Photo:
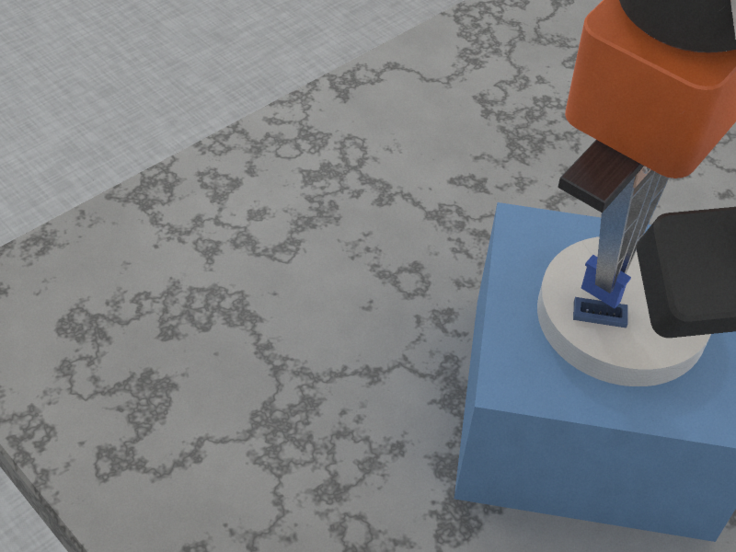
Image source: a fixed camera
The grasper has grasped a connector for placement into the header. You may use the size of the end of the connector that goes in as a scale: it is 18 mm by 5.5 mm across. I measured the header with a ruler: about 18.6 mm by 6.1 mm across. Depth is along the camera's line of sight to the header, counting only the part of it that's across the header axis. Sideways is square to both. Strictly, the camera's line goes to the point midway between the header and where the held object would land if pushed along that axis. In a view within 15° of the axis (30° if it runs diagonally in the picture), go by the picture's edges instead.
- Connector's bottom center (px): [600, 294]
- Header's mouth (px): [601, 309]
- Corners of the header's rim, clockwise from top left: [580, 301], [622, 307], [622, 318], [580, 311]
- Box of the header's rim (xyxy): [580, 301, 622, 318]
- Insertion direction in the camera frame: [-0.05, 0.65, 0.76]
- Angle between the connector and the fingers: 0°
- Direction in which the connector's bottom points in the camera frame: [-0.01, 0.59, 0.81]
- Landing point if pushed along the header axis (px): [599, 298]
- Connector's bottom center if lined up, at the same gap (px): [602, 305]
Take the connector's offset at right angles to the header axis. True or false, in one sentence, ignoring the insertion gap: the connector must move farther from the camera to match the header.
False, it must not move farther from the camera.
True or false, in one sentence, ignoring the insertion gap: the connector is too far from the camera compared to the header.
True, it is too far from the camera.
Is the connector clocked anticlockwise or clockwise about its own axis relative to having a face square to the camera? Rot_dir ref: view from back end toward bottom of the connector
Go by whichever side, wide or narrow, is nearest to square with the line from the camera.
Clockwise
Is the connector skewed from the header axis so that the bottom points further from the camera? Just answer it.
Yes
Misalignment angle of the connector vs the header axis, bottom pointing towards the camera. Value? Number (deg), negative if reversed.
-5
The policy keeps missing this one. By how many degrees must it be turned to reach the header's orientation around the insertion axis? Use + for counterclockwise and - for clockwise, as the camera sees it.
30°
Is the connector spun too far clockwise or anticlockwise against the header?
clockwise
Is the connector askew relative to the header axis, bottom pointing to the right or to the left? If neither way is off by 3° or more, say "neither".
neither
